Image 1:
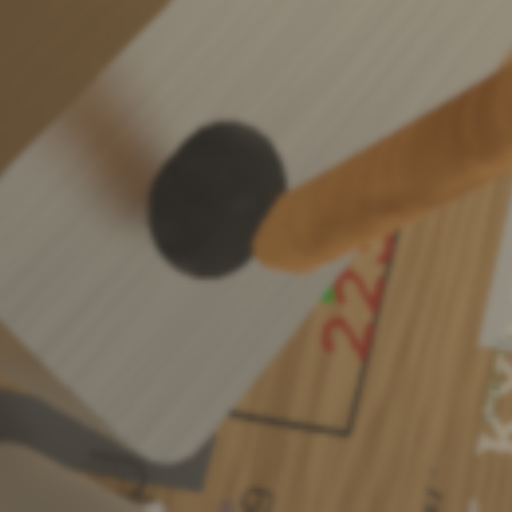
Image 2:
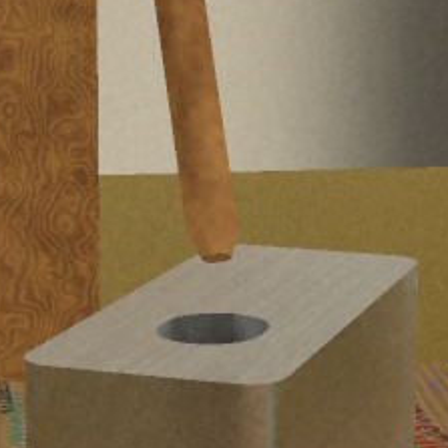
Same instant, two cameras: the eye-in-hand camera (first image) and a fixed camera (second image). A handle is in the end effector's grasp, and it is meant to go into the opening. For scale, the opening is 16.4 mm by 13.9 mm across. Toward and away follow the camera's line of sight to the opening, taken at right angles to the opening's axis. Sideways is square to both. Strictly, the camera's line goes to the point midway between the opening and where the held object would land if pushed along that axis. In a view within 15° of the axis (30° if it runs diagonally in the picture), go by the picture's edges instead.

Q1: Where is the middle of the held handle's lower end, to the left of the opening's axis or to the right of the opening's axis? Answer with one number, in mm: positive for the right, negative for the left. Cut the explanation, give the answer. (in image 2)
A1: 0.5
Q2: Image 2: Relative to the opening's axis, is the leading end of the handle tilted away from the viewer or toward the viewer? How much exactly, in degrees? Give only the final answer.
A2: 25.4° toward
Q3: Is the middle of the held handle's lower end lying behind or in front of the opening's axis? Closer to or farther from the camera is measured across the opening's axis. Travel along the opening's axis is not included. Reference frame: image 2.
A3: in front
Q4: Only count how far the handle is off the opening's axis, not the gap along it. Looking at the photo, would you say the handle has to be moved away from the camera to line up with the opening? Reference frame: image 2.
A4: Yes
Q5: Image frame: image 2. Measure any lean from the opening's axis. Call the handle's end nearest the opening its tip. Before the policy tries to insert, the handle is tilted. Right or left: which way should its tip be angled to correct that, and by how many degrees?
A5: Left, 8.1 degrees
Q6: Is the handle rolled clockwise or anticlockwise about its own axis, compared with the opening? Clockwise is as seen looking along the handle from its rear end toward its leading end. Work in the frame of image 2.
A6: anticlockwise
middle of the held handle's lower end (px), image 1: (272, 245)
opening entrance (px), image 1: (219, 200)
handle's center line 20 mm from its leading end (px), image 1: (414, 169)
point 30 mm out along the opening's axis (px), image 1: (429, 246)
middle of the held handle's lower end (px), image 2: (216, 258)
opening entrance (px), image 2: (212, 328)
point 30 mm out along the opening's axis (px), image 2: (213, 98)
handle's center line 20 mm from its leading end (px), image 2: (195, 109)
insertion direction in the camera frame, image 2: [-0.01, 0.98, 0.18]
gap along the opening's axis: 9.9 mm
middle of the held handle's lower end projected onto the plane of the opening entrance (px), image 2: (216, 333)
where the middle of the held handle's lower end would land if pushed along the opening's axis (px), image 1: (211, 228)
